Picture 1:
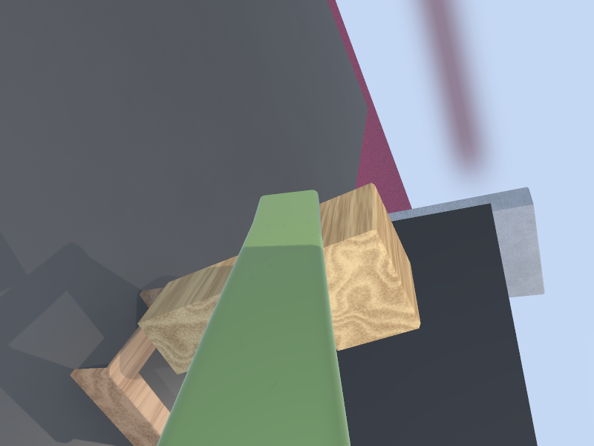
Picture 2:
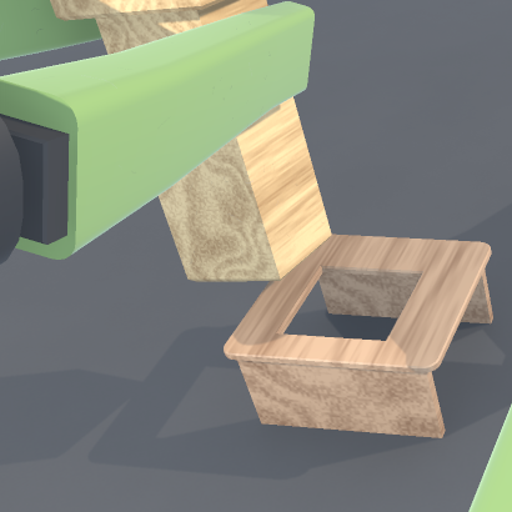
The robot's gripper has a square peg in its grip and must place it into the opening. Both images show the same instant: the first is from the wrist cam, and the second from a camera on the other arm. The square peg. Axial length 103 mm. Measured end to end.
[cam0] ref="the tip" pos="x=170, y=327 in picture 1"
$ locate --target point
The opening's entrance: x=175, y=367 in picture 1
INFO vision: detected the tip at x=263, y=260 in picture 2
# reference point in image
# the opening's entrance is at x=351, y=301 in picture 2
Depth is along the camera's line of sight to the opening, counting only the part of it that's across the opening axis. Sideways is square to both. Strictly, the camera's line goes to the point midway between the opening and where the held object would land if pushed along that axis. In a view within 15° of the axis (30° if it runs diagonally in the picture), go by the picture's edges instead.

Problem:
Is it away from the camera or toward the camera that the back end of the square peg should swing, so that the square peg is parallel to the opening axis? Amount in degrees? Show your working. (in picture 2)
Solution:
Tip at x=263, y=260
50 mm back along its center line: x=206, y=82
If it were straight, that would be at x=207, y=95
The difference has a component of 16.7 px away from the camera
At about 1.67 px/mm, that's 16.7 / 1.67 = 10.0 mm
Its back end leans asin(10.0 / 50) = 12° that way, so its tip points toward the camera
Answer: 12° toward
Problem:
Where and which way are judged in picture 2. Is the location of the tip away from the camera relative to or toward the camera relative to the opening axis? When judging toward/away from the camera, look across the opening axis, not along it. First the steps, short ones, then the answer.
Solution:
Picture 2: tip at x=263, y=260, opening at x=351, y=301
Picture 1: tip at x=170, y=327, opening at x=175, y=367
Let g be the gap along the axis, d the offset away from picture 2's camera, and s the offset to the right in picture 2
s ≈ -19.5 mm
In picture 2 it looks 16.9 mm out along the axis: 0.82 g + 0.57 d + 0.02 s = 16.9
In picture 1 it looks -16.6 mm across the axis (down is positive): -0.99 d + 0.16 s = -16.6
Solving: g = 11.6 mm, d = 13.6 mm
Answer: Away
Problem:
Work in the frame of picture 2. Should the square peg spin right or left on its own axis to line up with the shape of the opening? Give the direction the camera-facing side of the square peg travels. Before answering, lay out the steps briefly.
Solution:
Across its tip, its midline runs from x=222, y=260 to x=304, y=260
Matched to the opening, that would run from x=221, y=262 to x=305, y=258
So it's rolled about 4° left
Answer: Right
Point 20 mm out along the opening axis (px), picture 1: x=209, y=365
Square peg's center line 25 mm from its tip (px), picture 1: x=217, y=310
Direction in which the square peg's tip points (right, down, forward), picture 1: [-0.88, 0.35, 0.31]
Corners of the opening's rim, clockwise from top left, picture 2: x=321, y=266, x=421, y=272, x=385, y=339, x=278, y=332
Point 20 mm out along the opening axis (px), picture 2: x=335, y=242
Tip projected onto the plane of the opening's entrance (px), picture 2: x=274, y=294
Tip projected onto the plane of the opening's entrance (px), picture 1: x=150, y=329
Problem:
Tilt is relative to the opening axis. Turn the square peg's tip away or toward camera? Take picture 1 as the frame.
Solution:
away
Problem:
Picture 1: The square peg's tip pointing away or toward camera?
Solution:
toward
